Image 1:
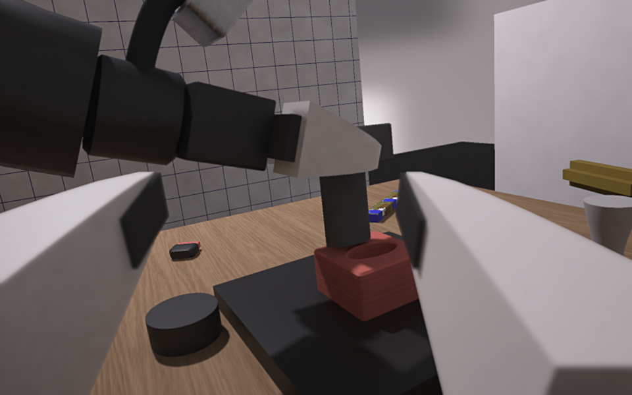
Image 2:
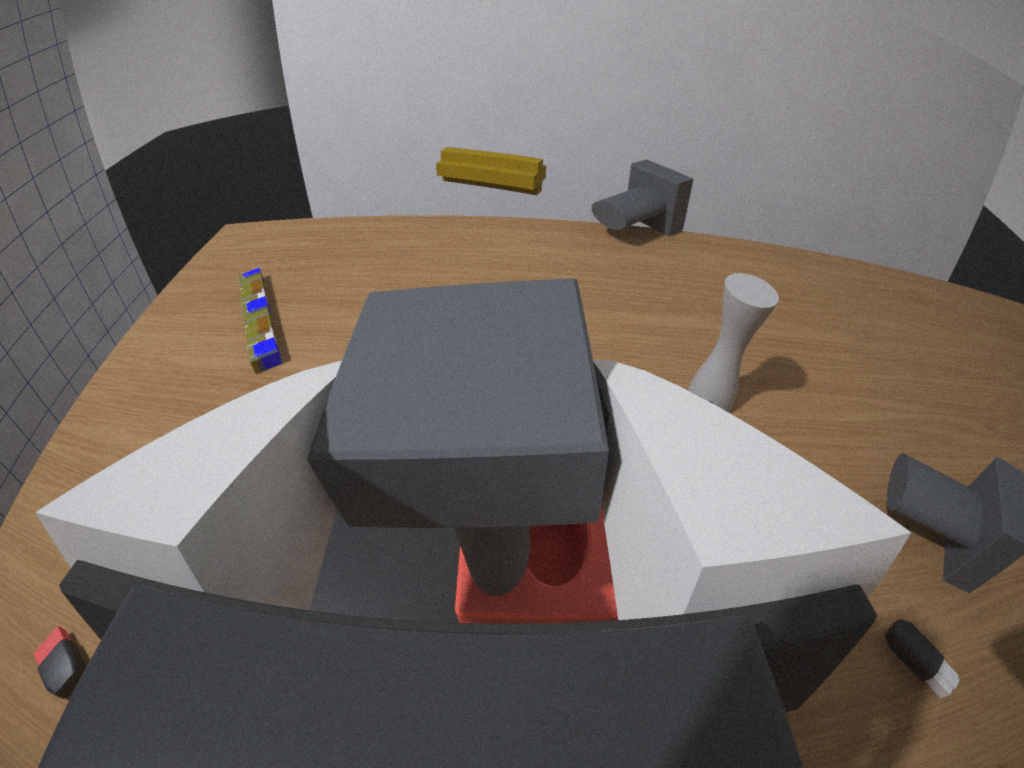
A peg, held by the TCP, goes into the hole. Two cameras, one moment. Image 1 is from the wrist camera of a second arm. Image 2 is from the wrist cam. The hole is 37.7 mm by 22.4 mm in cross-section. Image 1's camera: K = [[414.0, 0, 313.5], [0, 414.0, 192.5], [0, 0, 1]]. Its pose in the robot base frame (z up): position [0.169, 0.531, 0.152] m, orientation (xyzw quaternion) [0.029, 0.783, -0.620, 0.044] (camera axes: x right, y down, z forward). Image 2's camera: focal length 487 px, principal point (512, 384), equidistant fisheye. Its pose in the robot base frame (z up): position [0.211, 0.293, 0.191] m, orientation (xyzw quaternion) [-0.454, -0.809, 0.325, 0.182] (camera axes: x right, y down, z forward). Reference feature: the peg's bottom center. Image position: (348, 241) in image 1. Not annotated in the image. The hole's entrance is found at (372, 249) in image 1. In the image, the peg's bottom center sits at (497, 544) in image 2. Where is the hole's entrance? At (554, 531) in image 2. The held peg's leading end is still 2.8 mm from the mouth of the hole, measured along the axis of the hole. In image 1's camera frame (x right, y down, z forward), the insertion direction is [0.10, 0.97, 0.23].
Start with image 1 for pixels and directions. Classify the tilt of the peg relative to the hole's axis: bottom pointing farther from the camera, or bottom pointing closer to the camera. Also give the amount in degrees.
5 degrees closer
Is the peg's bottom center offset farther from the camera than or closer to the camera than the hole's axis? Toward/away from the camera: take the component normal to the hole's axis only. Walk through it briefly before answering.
Image 1: bottom at (348, 241), hole at (372, 249)
Image 2: bottom at (497, 544), hole at (554, 531)
Let g be the gap along the axis, d the offset away from image 1's camera, and s the offset to the right in image 1
s ≈ -15.3 mm
In image 1 it looks 6.7 mm out along the axis: 0.93 g + 0.37 d + 0.01 s = 6.7
In image 2 it looks -16.8 mm across the axis (right is positive): -0.91 d + 0.42 s = -16.8
Solving: g = 2.8 mm, d = 11.4 mm
Answer: farther
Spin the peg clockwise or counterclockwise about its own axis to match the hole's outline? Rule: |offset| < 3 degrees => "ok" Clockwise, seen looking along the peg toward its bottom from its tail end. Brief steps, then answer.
Across its bottom, its midline runs from (328, 246) to (368, 235)
Matched to the hole, that would run from (327, 246) to (369, 235)
So it's rolled about 1° counterclockwise
Answer: ok
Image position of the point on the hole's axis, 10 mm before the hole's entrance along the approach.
(371, 235)
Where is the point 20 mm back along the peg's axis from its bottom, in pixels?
(346, 213)
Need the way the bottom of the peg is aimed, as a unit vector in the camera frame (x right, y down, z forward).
[0.10, 0.98, 0.15]
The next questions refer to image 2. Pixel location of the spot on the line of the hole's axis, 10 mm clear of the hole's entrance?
(556, 517)
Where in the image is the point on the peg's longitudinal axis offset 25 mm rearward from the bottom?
(489, 502)
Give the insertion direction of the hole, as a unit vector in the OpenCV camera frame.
[0.00, 0.69, 0.72]
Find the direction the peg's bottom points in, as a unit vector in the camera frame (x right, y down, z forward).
[0.07, 0.72, 0.69]
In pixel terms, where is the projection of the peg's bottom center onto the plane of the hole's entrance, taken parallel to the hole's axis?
(497, 547)
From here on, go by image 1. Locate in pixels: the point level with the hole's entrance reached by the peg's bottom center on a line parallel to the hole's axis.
(349, 244)
